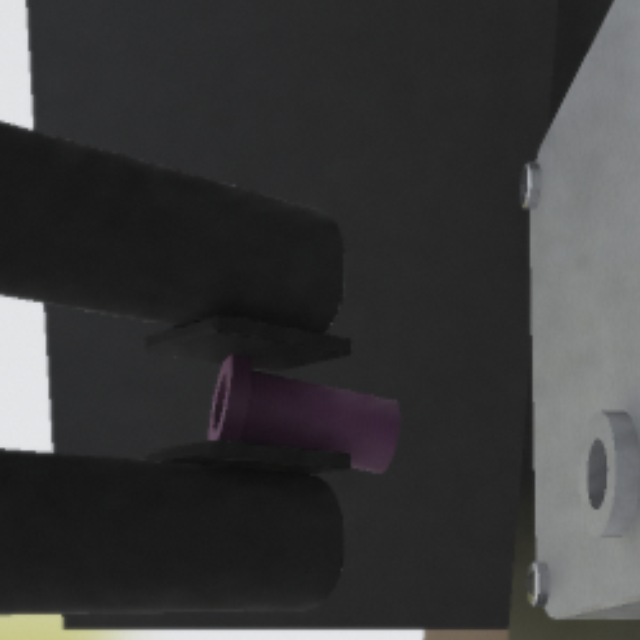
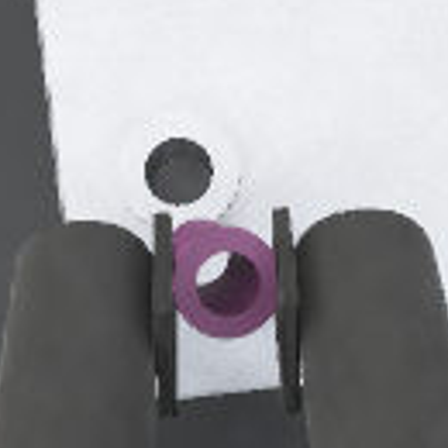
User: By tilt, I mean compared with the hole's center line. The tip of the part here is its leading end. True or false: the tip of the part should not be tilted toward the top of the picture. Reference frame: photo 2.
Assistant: True
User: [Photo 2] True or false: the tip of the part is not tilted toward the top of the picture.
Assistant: False
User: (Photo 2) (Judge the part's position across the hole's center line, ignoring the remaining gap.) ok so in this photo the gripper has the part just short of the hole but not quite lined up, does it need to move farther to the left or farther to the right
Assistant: farther to the left
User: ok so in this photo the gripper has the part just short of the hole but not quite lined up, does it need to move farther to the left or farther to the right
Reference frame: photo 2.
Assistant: farther to the left
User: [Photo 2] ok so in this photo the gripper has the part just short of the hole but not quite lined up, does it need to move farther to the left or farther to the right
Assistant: farther to the left
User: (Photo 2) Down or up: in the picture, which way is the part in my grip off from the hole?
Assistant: down
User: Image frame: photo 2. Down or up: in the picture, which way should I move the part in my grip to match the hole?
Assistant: up
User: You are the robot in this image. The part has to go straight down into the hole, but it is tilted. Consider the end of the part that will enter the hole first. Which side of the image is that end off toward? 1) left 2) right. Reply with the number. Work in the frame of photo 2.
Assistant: 1
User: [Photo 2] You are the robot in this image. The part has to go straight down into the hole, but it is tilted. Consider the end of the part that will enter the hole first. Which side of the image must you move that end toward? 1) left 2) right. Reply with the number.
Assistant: 2
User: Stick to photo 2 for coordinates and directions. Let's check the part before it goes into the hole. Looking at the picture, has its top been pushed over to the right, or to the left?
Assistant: Right
